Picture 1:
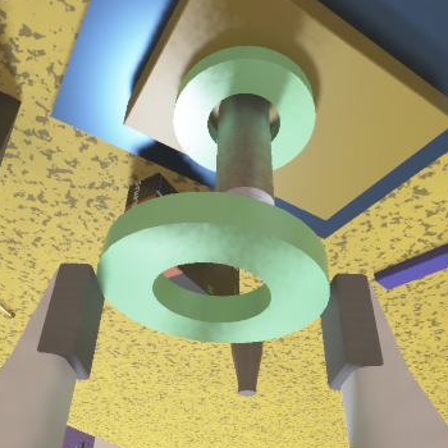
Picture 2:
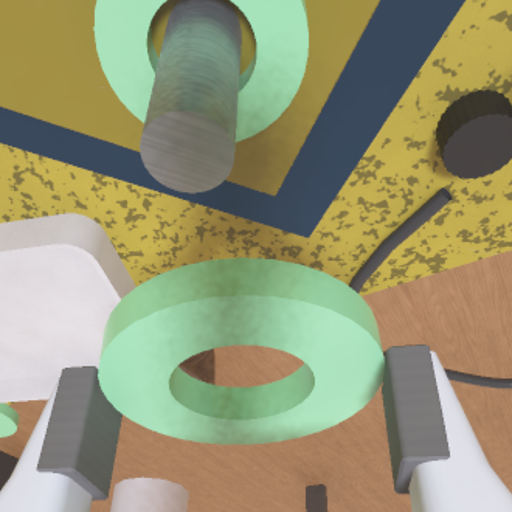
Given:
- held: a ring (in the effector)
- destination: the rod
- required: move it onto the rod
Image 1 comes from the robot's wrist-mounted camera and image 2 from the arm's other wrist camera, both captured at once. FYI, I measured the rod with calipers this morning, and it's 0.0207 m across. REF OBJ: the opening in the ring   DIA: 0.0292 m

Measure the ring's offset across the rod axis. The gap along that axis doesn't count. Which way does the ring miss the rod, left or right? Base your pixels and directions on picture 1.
left

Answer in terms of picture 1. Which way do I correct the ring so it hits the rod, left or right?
right

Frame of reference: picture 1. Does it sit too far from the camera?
No.

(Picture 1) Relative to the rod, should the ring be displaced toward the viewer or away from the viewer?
Away from the viewer

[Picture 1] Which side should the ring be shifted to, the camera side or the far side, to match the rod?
The far side, 21 mm.

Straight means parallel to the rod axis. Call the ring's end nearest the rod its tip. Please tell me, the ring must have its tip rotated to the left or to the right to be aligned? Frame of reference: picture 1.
To the left.
